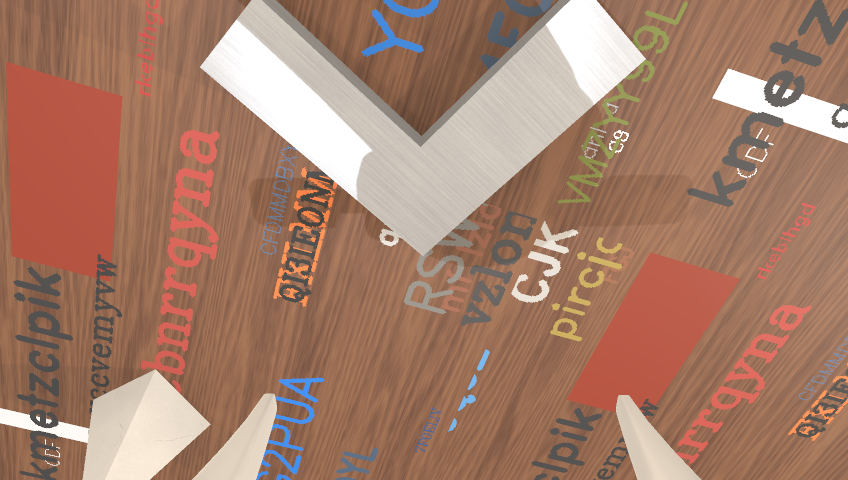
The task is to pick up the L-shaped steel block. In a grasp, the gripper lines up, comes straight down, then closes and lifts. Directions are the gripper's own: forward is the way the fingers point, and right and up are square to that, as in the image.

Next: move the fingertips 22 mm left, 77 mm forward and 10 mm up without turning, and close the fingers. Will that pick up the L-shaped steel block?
No

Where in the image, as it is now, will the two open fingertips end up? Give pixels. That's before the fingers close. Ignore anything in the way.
(264, 225) and (502, 224)

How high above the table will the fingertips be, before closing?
7 mm

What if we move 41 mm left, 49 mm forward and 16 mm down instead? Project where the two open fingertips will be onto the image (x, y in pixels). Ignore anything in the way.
(197, 332) and (449, 332)

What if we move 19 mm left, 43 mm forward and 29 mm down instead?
(263, 373) and (515, 374)

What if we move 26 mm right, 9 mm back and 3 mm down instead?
(377, 435) and (737, 437)
